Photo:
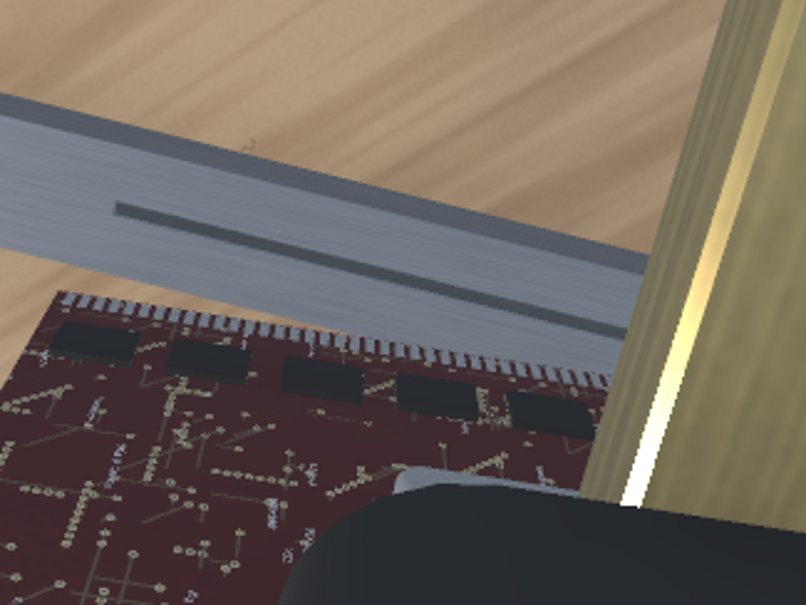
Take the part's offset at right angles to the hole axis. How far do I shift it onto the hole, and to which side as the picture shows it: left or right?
2.7 mm to the right
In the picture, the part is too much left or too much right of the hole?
Too much left
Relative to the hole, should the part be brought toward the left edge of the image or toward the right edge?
It should be brought toward the right edge.
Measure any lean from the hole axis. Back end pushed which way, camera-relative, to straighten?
Away from the camera.
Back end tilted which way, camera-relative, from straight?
Toward the camera.
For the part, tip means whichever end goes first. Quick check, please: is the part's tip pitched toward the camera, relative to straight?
No
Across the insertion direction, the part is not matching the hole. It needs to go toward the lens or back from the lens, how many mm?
Back from the lens, 1.1 mm.
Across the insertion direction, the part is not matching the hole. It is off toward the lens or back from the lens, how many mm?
Toward the lens, 1.1 mm.
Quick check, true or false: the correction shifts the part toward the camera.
False
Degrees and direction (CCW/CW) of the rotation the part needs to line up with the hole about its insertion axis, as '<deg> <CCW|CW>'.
6 CW
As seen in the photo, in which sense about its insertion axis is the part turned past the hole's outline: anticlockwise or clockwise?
anticlockwise
